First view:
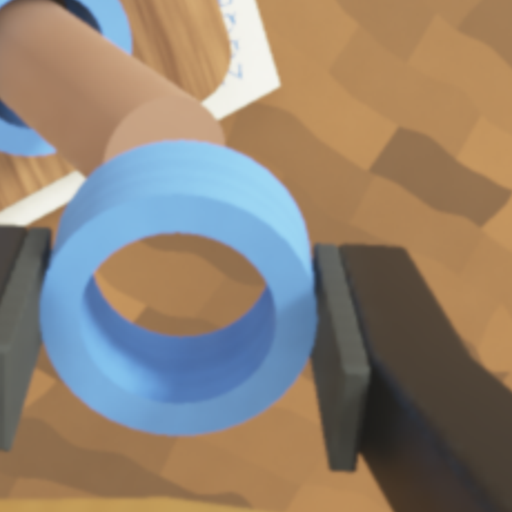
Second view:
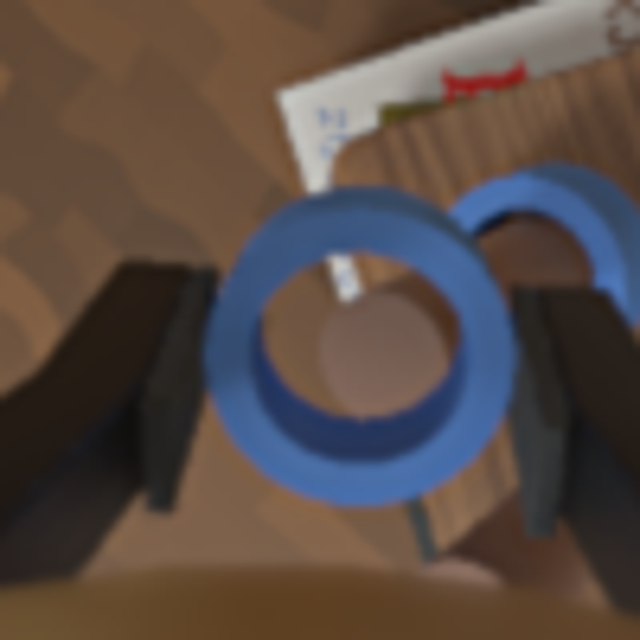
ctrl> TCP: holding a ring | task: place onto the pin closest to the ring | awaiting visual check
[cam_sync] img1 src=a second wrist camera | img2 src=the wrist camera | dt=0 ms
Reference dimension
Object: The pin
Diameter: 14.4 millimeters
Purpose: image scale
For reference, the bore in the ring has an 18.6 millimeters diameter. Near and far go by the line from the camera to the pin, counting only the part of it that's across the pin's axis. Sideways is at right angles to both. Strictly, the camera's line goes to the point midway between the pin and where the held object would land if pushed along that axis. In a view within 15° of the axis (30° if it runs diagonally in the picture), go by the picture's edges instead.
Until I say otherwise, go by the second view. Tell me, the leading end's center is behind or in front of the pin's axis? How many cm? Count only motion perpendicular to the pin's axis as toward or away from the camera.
in front, 0.59 cm
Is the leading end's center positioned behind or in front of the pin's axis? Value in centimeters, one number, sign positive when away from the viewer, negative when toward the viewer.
-0.59
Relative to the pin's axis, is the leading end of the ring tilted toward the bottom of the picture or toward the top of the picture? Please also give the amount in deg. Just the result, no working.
up, 13°
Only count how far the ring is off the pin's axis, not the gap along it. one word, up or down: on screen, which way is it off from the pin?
up
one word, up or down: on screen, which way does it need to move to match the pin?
down
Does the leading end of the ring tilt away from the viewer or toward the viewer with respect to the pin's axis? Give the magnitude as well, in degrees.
away, 24°
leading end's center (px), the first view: [181, 258]
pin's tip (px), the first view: [165, 161]
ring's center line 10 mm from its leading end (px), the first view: [178, 305]
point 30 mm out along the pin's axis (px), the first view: [307, 276]
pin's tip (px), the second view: [383, 361]
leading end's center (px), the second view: [362, 322]
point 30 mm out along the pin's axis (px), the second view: [219, 453]
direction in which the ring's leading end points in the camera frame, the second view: [0.04, -0.29, 0.95]
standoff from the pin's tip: 0.97 cm
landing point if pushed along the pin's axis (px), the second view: [407, 299]
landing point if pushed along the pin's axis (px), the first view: [143, 223]
